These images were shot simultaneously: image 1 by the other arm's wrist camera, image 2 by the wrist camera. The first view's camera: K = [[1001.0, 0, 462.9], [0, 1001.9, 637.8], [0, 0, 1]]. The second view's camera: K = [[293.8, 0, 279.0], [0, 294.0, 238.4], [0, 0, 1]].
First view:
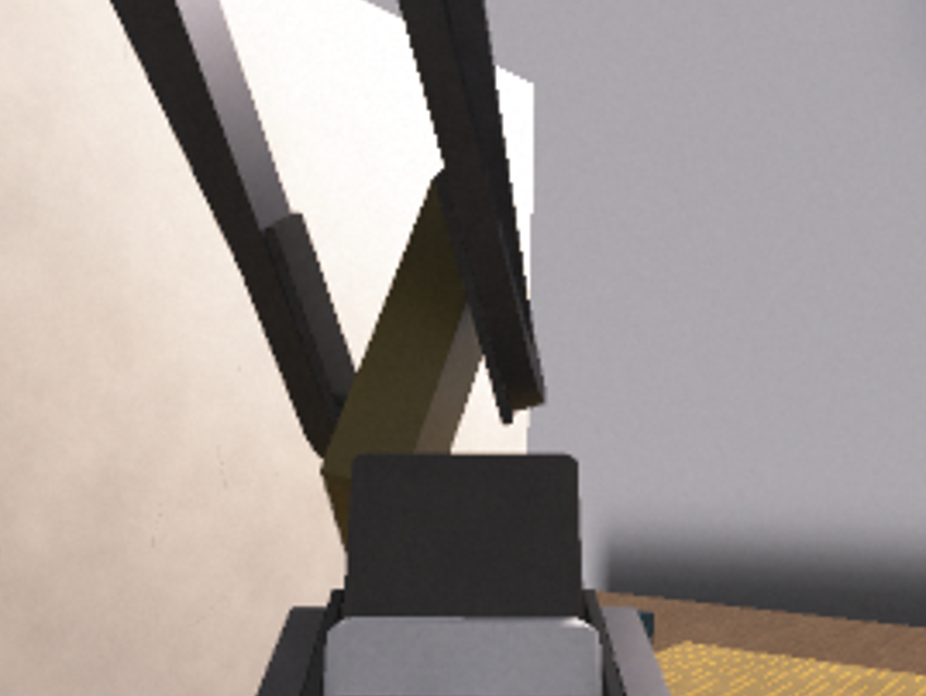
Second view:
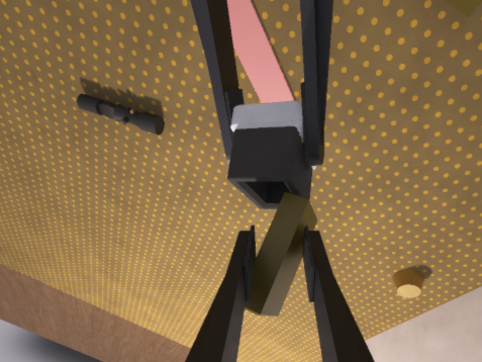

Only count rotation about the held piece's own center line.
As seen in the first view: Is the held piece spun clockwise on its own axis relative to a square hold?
yes
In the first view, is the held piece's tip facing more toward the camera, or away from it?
toward
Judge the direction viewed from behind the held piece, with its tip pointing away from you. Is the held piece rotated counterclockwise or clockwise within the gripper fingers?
counterclockwise
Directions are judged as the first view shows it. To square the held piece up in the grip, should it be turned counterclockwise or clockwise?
counterclockwise
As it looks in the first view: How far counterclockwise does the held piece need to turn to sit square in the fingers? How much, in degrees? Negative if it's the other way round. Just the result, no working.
16
